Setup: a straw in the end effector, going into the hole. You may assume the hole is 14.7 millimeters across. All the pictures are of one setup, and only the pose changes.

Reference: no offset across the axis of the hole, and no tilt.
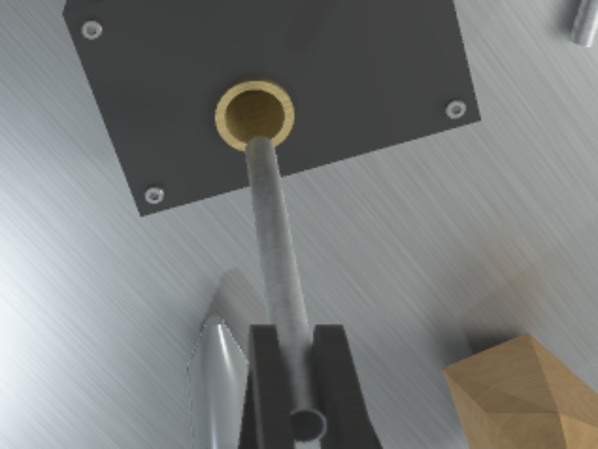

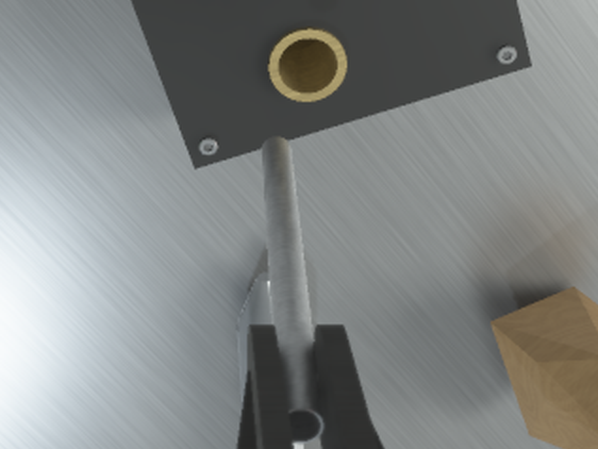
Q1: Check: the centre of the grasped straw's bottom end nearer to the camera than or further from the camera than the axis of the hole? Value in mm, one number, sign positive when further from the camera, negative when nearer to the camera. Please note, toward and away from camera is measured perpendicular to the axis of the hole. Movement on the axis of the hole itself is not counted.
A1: +8

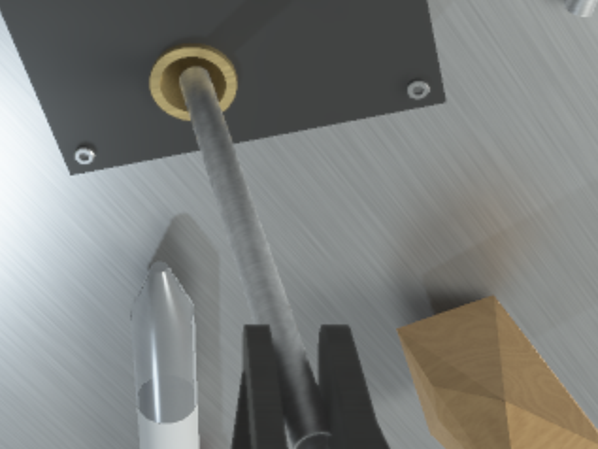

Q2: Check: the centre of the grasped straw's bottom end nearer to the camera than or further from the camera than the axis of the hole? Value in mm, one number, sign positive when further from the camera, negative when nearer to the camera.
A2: -2

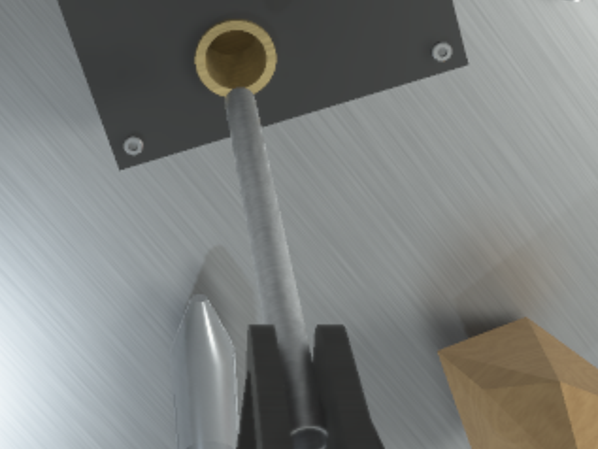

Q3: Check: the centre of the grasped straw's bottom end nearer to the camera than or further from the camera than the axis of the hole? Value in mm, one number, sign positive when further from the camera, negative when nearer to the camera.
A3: +4
